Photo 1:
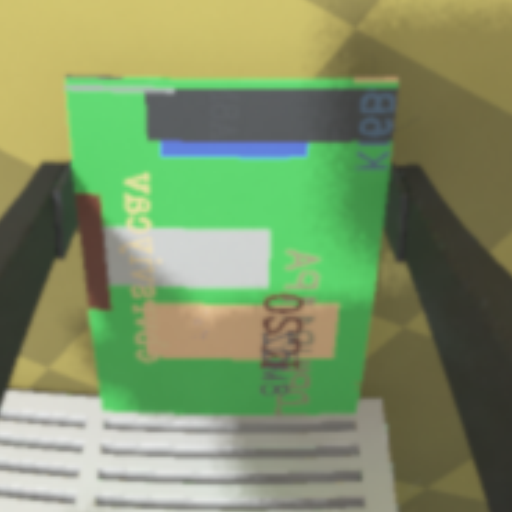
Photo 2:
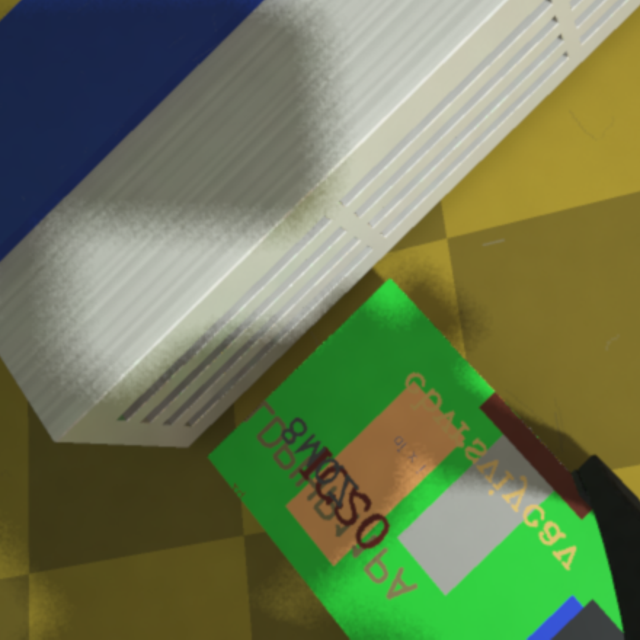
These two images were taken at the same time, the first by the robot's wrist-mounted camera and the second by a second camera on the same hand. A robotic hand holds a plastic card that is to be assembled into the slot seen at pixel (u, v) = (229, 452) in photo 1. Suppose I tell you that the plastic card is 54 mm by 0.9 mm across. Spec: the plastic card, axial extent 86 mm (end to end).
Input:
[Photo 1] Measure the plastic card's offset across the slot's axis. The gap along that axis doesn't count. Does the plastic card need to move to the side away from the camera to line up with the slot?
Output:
No

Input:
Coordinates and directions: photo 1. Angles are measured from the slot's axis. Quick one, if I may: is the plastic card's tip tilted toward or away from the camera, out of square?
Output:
Toward
